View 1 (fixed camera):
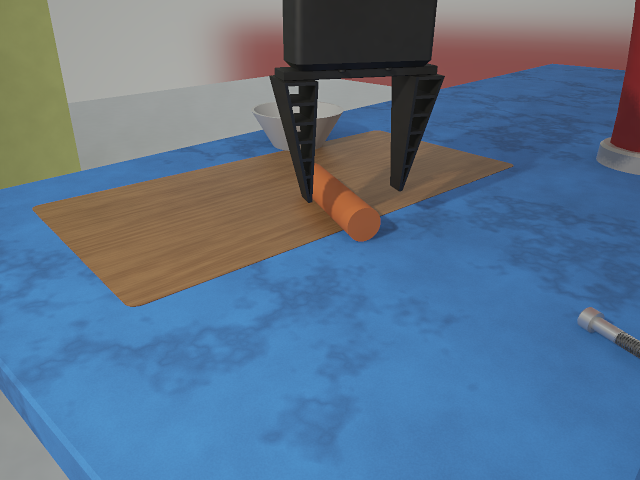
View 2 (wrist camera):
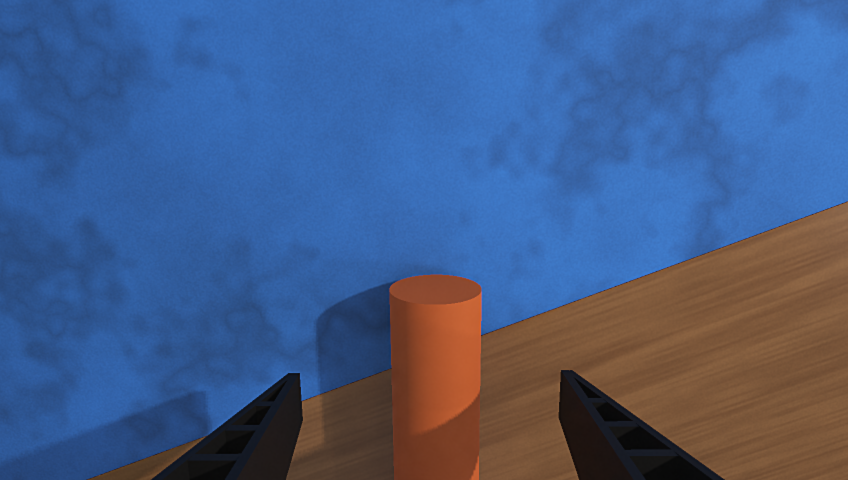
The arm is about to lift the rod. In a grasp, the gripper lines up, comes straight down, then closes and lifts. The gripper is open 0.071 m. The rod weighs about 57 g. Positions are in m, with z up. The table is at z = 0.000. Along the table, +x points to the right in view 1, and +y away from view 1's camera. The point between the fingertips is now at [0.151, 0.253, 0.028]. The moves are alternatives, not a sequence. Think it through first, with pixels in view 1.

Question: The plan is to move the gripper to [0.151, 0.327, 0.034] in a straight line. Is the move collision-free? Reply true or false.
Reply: Path of the gripper's tip: [352, 193] to [348, 158]
Height above the table: 0.028 m to 0.034 m
Nothing is in the way.
Answer: true

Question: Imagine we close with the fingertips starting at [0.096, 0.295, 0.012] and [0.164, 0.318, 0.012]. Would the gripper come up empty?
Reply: Open fingertips: [285, 192] and [362, 184]
Their height above the table: 0.012 m
Way in: clear.
The fingers overlap it by 0.014 m from their tips.
Width at the pads: 0.026 m
Once gripped, the pads press on it head-on.
Weight: about 57 g
Center of mass: [334, 198], 0.026 m horizontally from the middle of where it's gripped
The pads can hold that.
Answer: No

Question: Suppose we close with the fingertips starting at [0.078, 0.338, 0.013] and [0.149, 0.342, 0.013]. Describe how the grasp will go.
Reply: Open fingertips: [267, 175] and [344, 174]
Their height above the table: 0.013 m
Way in: clear.
The fingers overlap it by 0.013 m from their tips.
They only catch its edge, so the first finger pushes it aside.
Answer: A finger catches its edge, and pushes it aside.

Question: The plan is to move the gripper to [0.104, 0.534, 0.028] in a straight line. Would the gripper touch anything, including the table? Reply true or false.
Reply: Path of the gripper's tip: [352, 193] to [302, 114]
Height above the table: 0.028 m to 0.028 m
After 0.199 m, a finger hits the bowl at [279, 118].
Answer: true

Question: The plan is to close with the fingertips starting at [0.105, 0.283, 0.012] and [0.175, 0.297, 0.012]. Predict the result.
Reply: Open fingertips: [294, 198] and [377, 193]
Their height above the table: 0.012 m
Way in: clear.
The fingers overlap it by 0.015 m from their tips.
Width at the pads: 0.027 m
Once gripped, the pads press on it about 5° from head-on.
Weight: about 57 g
Center of mass: [334, 198], 0.008 m horizontally from the middle of where it's gripped
The pads can hold that.
Answer: It's held firmly, and lifts cleanly.
